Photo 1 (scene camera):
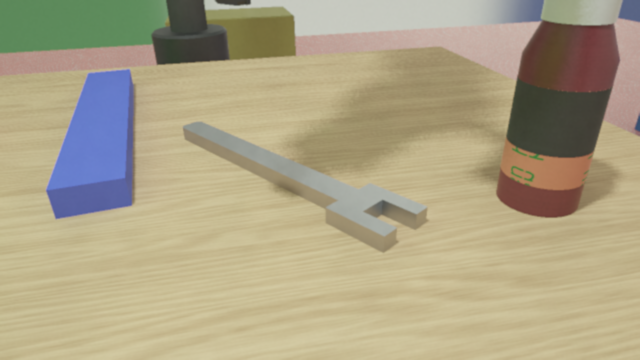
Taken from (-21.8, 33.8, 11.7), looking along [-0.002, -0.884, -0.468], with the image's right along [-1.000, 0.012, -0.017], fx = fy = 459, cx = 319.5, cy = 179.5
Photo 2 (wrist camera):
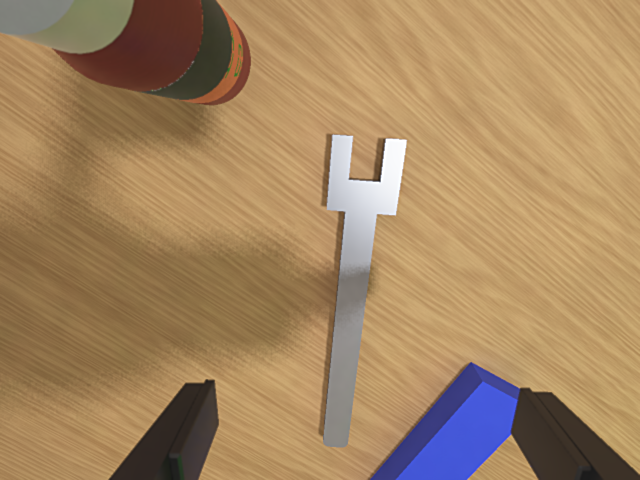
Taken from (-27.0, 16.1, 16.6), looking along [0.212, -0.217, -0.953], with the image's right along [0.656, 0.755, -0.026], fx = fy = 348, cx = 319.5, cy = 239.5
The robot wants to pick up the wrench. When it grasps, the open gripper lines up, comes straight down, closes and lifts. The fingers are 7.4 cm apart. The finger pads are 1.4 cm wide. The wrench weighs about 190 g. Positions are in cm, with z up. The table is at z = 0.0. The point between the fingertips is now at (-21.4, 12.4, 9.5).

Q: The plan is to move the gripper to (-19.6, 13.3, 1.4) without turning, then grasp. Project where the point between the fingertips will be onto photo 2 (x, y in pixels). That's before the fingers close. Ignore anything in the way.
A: (385, 291)

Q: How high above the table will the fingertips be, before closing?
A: 1.4 cm

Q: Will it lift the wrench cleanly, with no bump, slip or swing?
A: No

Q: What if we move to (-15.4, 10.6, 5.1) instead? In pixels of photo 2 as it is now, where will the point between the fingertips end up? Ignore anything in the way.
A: (408, 437)

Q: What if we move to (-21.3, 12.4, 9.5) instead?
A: (367, 408)

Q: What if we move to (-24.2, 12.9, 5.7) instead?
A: (312, 259)

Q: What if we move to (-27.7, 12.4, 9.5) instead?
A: (178, 221)

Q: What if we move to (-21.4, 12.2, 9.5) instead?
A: (358, 410)

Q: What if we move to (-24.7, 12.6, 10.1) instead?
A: (275, 326)

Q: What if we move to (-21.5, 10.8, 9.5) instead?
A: (311, 436)
